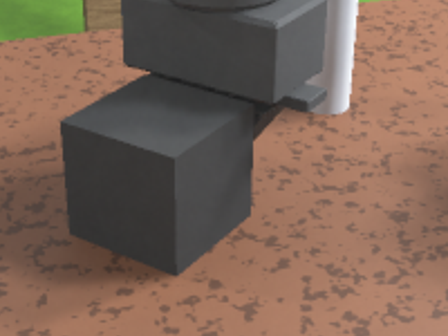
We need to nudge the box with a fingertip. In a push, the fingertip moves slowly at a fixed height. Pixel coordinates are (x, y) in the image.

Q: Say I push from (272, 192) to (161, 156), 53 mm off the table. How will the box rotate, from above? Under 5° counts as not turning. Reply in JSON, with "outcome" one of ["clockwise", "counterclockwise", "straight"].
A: {"outcome": "clockwise"}
